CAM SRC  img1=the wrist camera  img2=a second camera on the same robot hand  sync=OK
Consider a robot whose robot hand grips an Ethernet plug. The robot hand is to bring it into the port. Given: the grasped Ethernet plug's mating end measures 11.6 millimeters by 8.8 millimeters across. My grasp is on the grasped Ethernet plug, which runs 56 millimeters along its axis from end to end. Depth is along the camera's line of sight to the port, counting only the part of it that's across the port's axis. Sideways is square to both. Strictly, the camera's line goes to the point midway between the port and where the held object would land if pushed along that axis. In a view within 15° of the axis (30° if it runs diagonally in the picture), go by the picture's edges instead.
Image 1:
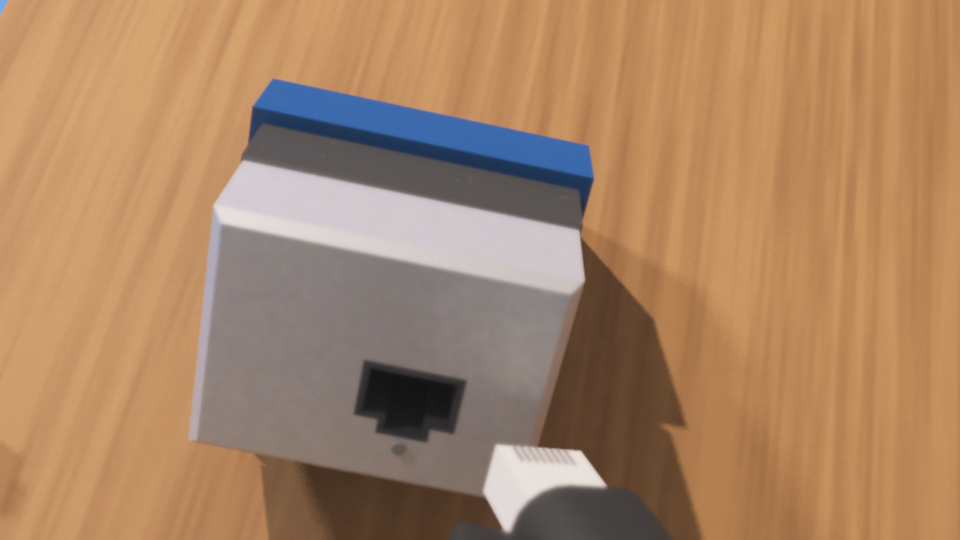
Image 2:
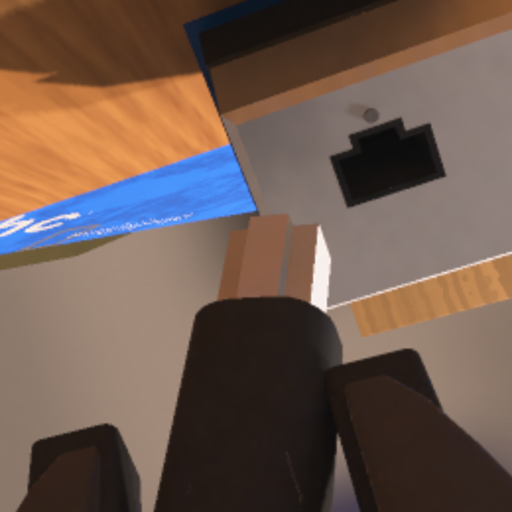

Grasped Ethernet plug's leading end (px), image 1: (531, 470)
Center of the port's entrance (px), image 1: (409, 397)
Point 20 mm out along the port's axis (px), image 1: (393, 491)
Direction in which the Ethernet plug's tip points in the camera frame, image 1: [-0.28, -0.35, 0.89]
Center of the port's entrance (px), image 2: (387, 166)
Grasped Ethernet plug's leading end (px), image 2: (280, 243)
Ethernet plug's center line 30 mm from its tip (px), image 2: (252, 444)
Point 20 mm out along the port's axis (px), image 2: (429, 248)
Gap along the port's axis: 10.2 mm
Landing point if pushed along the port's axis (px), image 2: (269, 203)
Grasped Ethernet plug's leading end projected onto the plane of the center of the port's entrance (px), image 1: (531, 423)
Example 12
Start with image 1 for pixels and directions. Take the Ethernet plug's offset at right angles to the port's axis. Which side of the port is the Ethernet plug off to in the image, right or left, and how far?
Right, 16.5 mm
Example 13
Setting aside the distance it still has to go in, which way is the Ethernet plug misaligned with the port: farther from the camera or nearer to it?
Farther
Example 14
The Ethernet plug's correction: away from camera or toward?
Toward the camera.
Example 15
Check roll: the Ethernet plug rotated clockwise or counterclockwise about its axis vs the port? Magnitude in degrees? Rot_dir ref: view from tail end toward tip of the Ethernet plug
Clockwise, 2.9°
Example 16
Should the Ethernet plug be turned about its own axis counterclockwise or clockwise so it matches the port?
Counterclockwise
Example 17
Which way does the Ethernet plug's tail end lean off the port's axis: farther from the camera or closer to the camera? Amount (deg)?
Closer, 6.1°
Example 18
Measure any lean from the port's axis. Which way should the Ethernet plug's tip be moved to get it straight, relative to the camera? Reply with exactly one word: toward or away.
toward
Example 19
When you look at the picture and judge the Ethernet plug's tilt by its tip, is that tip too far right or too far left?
The tip is too far left.
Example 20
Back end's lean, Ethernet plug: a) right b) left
a
